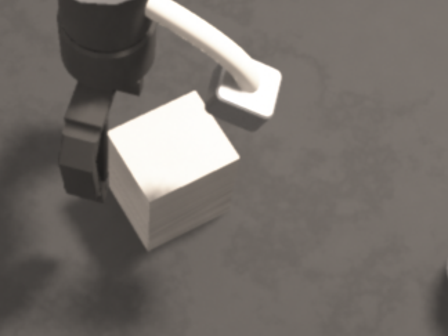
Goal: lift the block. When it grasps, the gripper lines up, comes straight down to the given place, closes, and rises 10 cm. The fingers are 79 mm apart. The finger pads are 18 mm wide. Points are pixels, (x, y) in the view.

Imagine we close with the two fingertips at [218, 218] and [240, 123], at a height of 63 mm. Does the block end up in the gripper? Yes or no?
No
